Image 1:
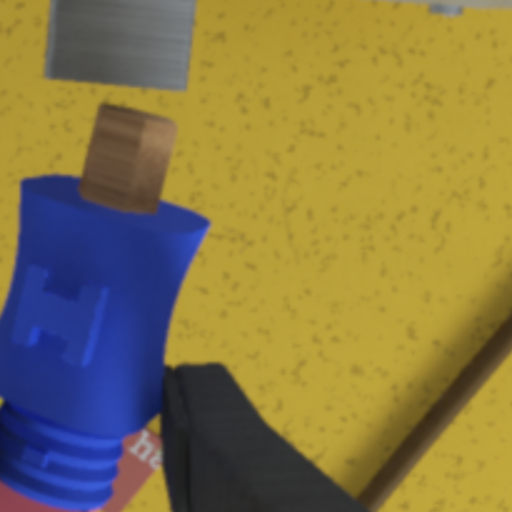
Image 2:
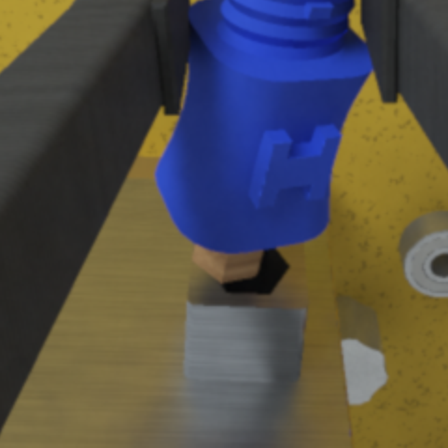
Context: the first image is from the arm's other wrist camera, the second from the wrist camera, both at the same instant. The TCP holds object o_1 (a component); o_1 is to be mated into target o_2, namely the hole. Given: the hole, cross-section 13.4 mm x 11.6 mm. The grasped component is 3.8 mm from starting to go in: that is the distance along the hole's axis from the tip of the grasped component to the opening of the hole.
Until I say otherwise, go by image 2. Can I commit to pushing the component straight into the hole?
Not yet. Swing the component's rear end 8 deg left, pivoting on its tip. Roll it 24 deg clockwise, as seen from its rear end. Move the component 4 mm right and 2 mm away from the camera. Then guide it straight in.
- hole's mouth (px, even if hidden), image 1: (112, 80)
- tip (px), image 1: (138, 113)
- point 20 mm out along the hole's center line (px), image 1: (98, 227)
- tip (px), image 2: (226, 255)
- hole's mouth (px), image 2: (248, 264)
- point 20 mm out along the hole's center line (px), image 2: (257, 160)
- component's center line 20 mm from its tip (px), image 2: (253, 148)
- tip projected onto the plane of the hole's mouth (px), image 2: (224, 275)
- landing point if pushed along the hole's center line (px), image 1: (141, 84)
